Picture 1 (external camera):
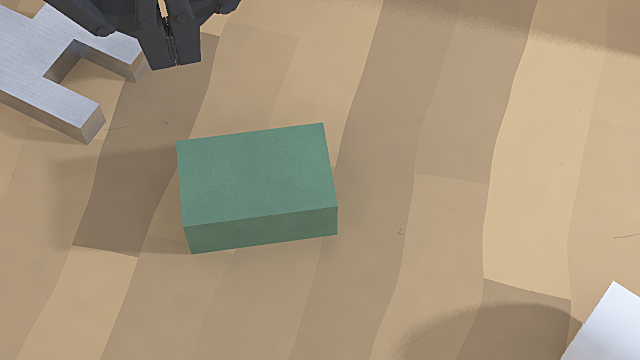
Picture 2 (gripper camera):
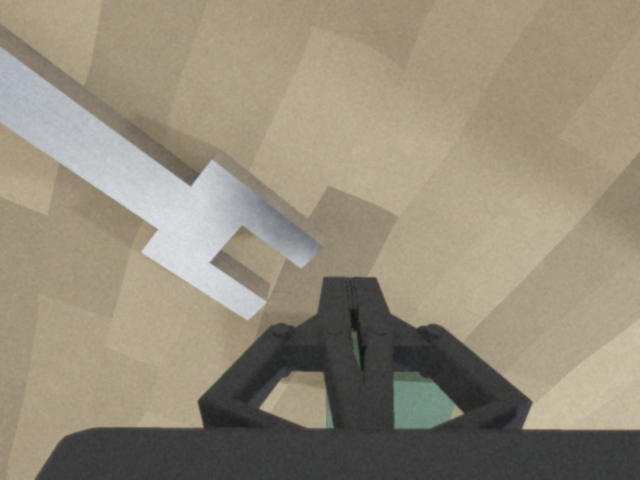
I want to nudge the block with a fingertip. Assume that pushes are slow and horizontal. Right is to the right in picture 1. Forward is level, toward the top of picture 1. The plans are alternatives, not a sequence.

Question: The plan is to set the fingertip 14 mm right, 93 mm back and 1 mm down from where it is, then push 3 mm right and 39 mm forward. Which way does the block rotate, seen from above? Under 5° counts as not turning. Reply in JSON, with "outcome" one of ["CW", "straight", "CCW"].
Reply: {"outcome": "CW"}

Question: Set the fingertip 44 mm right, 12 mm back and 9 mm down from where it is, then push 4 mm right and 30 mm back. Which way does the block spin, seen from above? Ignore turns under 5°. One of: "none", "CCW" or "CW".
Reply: CW

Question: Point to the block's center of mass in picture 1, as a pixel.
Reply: (257, 188)

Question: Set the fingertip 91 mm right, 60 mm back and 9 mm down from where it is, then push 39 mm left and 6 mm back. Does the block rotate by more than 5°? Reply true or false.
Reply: true

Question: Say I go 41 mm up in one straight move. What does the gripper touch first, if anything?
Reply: Nothing

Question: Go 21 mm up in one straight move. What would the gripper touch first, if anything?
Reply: Nothing
